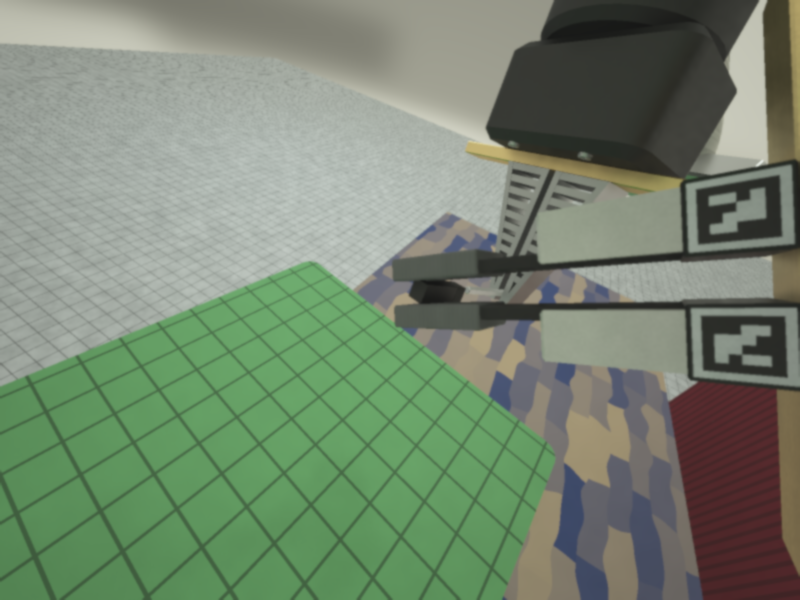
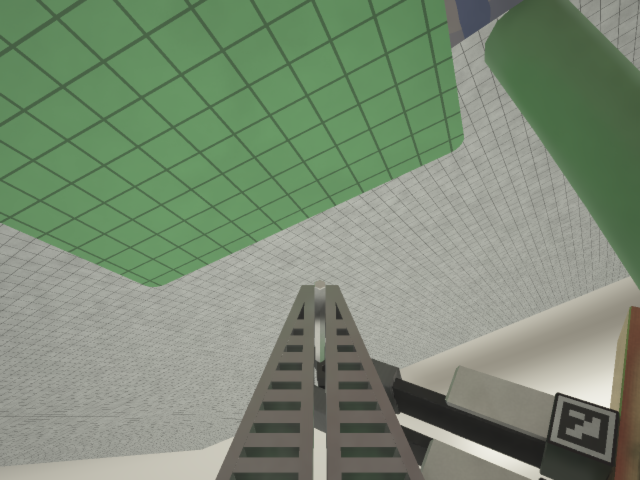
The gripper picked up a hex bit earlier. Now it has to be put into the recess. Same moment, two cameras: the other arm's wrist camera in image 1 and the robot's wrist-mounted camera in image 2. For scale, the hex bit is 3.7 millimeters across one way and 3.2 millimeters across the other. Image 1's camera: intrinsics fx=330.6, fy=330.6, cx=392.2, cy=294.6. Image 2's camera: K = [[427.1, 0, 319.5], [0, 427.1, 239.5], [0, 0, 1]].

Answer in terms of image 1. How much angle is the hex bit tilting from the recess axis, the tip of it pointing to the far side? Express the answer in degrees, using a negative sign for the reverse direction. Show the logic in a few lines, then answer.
Tip at [466, 290]
20 mm back along its center line: [494, 292]
If it were straight, that would be at [491, 292]
The difference has a component of 3.8 px to the near side
At about 1.81 px/mm, that's 3.8 / 1.81 = 2.1 mm
Its rear end leans asin(2.1 / 20) = 6° that way, so its tip points to the far side
Answer: 6
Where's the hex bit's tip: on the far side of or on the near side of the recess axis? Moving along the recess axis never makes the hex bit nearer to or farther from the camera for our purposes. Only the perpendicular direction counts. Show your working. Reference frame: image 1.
Image 1: tip at [466, 290], recess at [456, 293]
Image 2: tip at [320, 357], recess at [326, 368]
Let g be the gap along the axis, d the offset away from image 1's camera, and s the offset downward in image 1
s ≈ -1.8 mm
In image 1 it looks 4.7 mm out along the axis: 0.61 g - 0.79 d - 0.01 s = 4.7
In image 2 it looks 3.8 mm out along the axis: 0.51 g + 0.45 d + 0.74 s = 3.8
Solving: g = 9.1 mm, d = 1.1 mm
Answer: far side
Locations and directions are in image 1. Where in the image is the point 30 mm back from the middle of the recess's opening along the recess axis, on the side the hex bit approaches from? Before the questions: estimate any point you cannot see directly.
[493, 295]
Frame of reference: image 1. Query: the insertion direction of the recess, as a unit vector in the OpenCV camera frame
[-0.75, -0.04, -0.66]
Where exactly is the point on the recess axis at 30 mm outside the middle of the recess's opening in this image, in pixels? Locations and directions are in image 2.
[319, 319]
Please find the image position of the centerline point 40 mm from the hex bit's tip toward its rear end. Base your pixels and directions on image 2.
[320, 288]
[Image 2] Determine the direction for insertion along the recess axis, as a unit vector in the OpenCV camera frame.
[0.10, 0.73, 0.68]
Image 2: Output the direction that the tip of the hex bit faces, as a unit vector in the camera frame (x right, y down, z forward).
[0.00, 0.70, 0.71]
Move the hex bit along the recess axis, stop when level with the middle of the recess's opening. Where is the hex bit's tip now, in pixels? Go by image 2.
[322, 371]
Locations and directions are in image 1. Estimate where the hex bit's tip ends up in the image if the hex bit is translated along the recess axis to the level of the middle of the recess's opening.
[454, 288]
